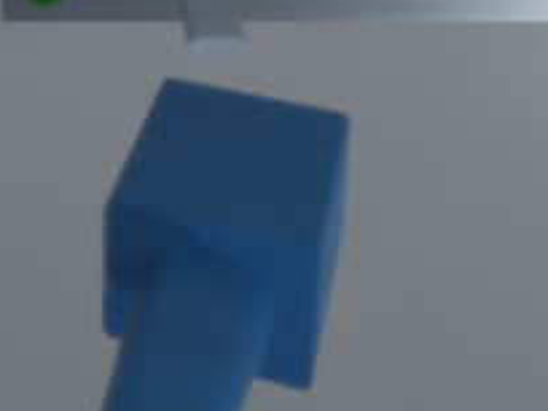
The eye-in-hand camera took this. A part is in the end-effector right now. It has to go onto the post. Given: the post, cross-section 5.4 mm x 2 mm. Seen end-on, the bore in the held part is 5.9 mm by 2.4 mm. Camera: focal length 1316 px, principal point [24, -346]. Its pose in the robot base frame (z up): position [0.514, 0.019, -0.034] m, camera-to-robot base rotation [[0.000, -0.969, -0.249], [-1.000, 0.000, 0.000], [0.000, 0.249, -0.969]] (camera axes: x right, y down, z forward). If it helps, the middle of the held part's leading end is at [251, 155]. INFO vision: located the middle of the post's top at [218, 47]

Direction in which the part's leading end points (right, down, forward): [0.35, -0.26, 0.90]
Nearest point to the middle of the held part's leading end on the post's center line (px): [243, 141]
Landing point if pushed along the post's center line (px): [226, 60]
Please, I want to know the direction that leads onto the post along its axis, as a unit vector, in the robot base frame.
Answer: [0.00, 0.00, -1.00]
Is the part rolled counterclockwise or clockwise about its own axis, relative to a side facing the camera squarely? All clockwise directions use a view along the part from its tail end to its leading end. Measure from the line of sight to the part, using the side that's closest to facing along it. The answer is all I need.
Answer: Counterclockwise
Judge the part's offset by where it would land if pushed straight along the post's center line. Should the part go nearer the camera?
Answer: Yes
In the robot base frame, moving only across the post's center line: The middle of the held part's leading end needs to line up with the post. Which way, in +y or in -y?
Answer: +y
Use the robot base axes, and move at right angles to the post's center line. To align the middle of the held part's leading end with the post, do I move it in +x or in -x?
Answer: +x
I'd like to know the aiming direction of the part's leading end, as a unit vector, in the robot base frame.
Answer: [0.03, -0.35, -0.94]
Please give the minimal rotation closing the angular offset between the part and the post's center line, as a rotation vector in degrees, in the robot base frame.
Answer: [21, 1, 0]
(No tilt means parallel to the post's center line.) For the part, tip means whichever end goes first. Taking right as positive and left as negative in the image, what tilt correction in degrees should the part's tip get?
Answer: -20°
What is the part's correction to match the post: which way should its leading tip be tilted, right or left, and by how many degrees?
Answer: Left, 20 degrees
